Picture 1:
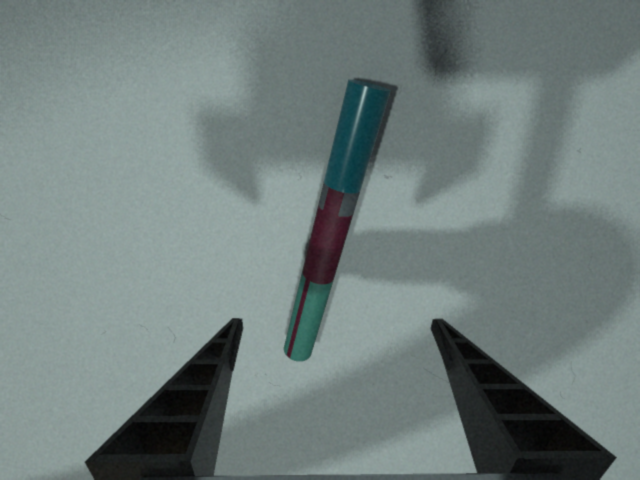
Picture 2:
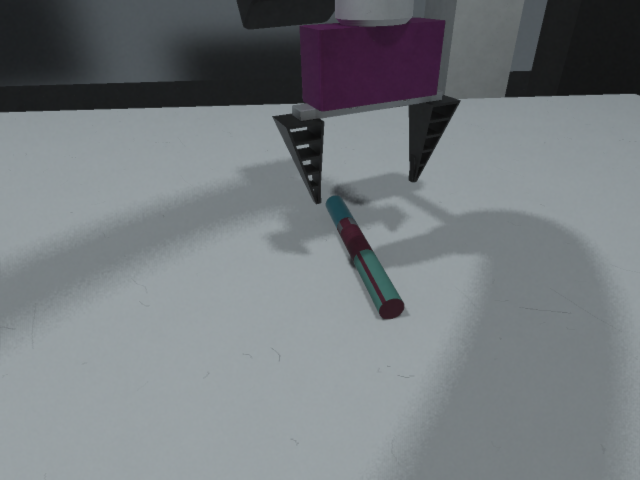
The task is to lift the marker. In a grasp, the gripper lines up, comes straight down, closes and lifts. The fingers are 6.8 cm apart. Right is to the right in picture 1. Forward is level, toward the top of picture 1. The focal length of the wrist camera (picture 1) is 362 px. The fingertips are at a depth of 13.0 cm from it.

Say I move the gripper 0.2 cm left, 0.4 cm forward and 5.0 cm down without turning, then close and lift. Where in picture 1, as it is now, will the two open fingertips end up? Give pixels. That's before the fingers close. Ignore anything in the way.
[255, 243] and [398, 244]

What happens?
It's held firmly, and lifts cleanly.
